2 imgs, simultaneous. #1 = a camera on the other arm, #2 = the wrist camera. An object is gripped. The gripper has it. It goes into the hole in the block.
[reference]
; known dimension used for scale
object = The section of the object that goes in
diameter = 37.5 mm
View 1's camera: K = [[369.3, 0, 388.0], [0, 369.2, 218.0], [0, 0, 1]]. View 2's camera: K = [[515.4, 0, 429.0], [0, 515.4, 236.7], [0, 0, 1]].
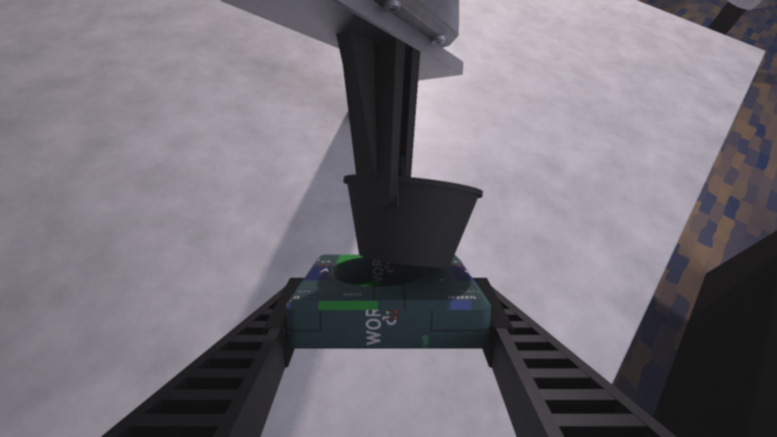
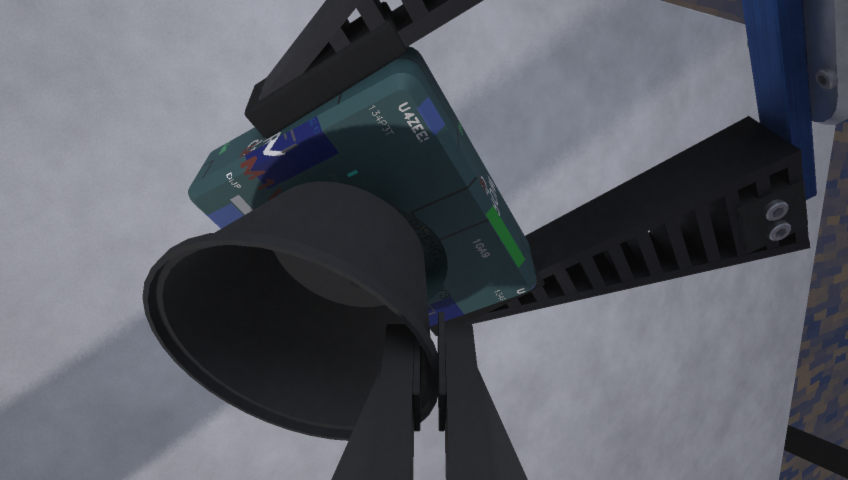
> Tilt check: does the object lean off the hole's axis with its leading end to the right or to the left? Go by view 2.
right
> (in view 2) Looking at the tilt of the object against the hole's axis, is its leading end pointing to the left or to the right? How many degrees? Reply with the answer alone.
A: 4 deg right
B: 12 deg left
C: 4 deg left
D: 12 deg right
D
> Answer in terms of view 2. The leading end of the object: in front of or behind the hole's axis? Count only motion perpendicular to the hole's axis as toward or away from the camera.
in front
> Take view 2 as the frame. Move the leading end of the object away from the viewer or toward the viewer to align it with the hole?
away
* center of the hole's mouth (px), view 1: (378, 269)
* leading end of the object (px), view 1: (404, 259)
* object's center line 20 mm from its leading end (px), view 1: (409, 210)
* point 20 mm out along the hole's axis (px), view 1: (378, 222)
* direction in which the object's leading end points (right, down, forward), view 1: [-0.11, 0.99, 0.00]
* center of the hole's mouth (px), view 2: (367, 266)
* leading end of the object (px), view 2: (344, 250)
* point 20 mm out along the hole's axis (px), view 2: (359, 330)
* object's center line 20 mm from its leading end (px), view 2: (310, 315)
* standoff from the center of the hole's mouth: 5 mm
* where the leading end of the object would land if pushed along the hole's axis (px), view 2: (347, 236)
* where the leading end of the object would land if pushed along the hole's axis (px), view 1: (404, 270)
